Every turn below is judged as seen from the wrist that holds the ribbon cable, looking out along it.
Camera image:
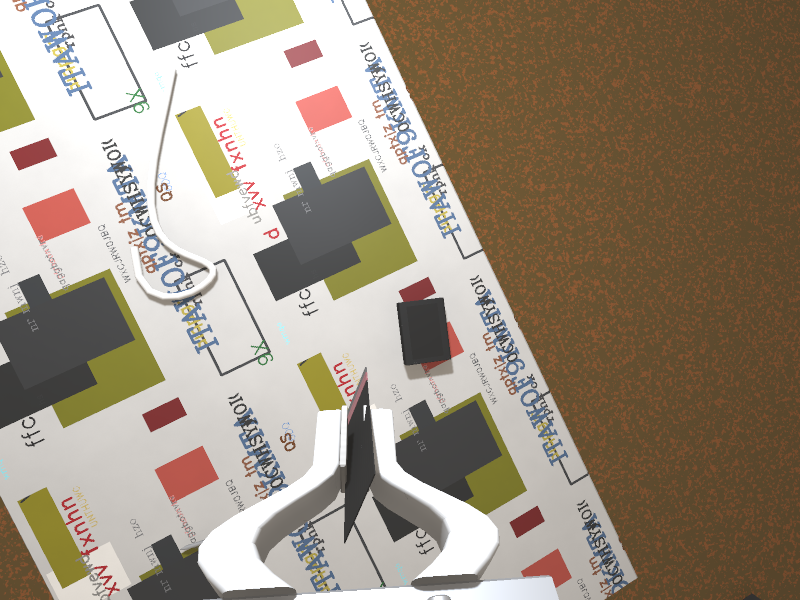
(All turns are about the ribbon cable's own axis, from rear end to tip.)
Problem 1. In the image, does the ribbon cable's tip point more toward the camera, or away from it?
away
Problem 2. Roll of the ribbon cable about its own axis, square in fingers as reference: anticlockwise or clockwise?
clockwise
